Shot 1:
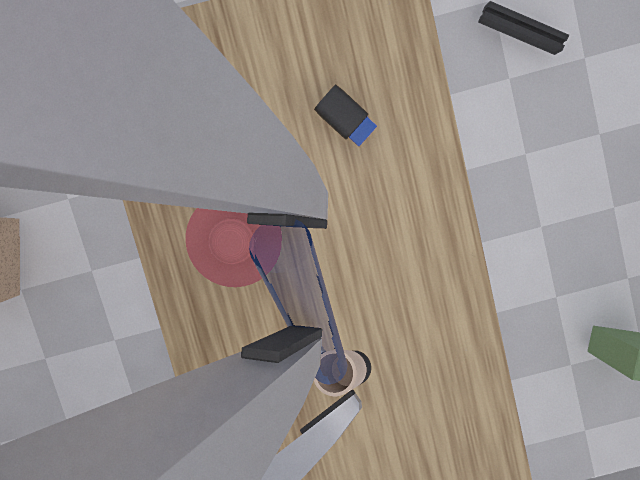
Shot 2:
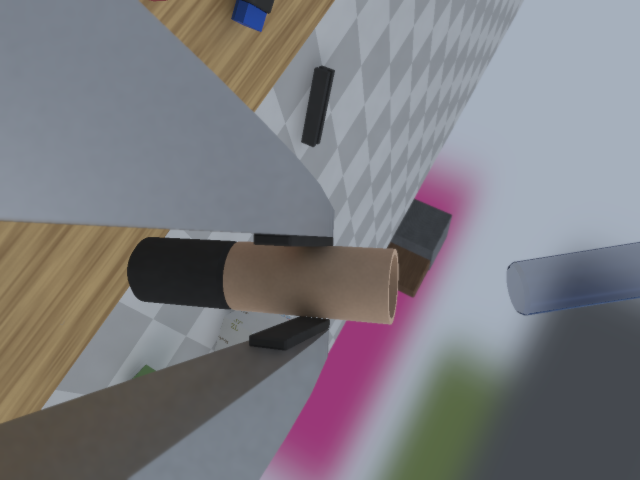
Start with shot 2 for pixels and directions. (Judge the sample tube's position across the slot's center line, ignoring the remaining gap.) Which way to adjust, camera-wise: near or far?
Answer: Near.

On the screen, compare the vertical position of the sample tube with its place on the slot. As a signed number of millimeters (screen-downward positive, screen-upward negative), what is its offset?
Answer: -1 mm

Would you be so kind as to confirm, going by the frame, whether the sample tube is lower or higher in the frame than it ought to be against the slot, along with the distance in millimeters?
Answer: Higher, 1 mm

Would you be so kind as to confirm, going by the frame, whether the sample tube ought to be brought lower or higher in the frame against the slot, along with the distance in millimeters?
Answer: Lower, 1 mm

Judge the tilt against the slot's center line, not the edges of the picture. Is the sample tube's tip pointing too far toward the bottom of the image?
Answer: Yes

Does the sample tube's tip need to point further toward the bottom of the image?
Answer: No

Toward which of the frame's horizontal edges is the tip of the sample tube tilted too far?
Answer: Toward the bottom edge

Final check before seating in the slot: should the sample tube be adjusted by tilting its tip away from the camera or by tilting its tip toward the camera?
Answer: It should be adjusted by tilting its tip 12° away from the camera.
